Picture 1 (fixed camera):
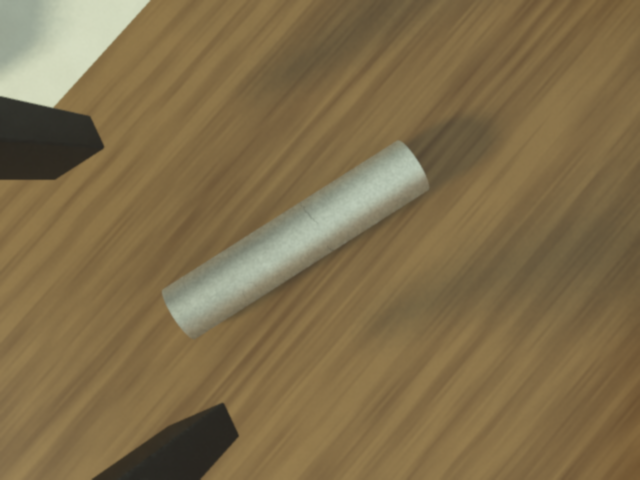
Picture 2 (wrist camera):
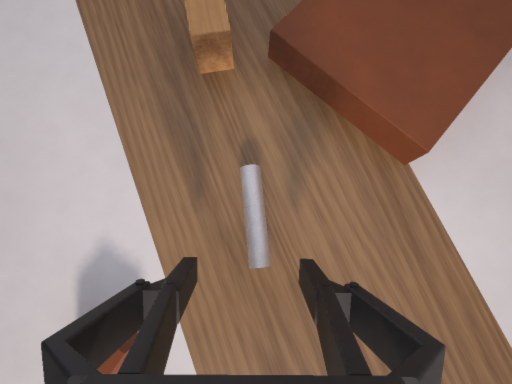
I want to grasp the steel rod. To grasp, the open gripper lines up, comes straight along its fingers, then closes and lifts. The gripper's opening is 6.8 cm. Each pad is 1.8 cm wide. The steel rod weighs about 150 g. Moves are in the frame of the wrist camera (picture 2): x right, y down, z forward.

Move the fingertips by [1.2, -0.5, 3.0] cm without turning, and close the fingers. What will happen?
It's held firmly, and lifts cleanly.

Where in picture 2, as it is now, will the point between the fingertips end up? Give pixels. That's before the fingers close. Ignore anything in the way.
[265, 251]
